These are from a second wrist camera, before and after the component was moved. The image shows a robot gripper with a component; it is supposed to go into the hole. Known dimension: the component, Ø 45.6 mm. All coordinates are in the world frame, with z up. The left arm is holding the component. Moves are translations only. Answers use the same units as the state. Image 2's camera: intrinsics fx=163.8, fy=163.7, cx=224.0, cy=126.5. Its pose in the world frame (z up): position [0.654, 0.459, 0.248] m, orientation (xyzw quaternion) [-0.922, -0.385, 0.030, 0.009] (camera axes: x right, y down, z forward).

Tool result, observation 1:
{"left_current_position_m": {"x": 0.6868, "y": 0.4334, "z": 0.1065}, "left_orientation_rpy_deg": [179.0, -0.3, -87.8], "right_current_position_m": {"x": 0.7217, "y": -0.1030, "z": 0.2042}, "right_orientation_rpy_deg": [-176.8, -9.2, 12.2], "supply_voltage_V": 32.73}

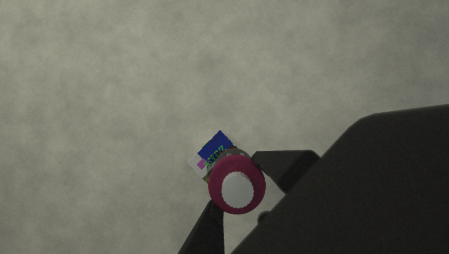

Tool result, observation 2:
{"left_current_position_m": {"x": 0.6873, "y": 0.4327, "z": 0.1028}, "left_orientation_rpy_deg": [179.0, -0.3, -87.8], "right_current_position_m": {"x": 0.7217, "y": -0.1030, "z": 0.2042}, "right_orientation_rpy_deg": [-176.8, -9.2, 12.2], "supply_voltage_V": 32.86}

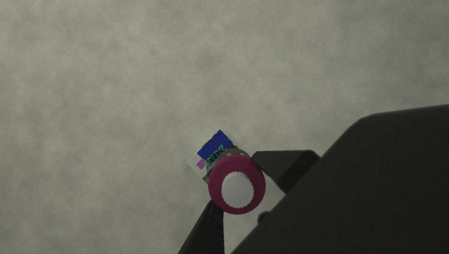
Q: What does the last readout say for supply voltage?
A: 32.86 V
